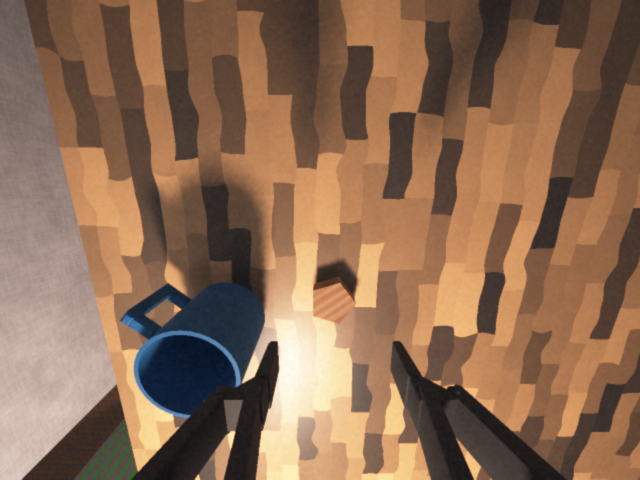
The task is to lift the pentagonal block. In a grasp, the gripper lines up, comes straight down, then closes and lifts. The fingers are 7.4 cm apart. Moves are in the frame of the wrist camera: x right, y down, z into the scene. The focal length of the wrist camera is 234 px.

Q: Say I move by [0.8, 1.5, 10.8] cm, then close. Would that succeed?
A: No
